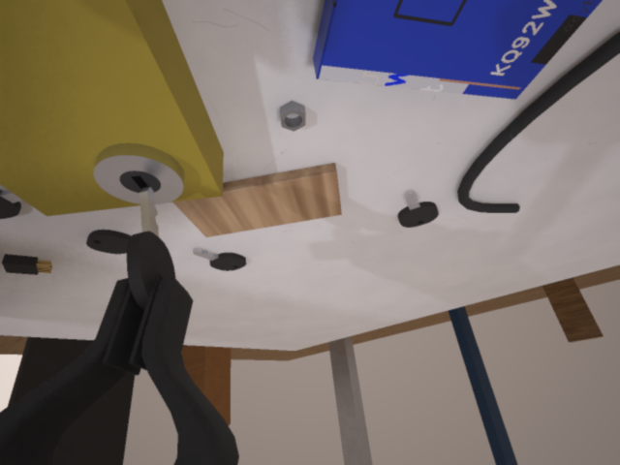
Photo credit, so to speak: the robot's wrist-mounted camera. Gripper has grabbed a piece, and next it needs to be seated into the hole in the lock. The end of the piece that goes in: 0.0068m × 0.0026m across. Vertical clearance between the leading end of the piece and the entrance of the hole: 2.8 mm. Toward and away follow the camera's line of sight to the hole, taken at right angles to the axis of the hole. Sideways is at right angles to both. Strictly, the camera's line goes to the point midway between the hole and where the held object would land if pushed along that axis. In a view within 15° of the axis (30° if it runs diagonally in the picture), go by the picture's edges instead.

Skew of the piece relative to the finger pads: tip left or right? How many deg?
Left, 15°
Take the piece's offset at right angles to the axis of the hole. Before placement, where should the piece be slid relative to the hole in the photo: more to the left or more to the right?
It should be slid more to the left.
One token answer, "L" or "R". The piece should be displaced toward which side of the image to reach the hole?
L
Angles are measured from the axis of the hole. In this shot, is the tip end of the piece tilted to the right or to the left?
It's tilted to the left.
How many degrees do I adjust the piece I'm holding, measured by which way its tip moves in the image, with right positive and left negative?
10°
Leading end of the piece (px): (147, 189)
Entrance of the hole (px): (140, 182)
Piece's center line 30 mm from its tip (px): (154, 271)
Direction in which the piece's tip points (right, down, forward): [-0.25, -0.89, 0.37]
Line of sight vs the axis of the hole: 54°
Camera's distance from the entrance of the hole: 12.8 cm
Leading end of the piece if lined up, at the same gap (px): (139, 189)
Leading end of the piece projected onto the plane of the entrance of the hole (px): (148, 182)
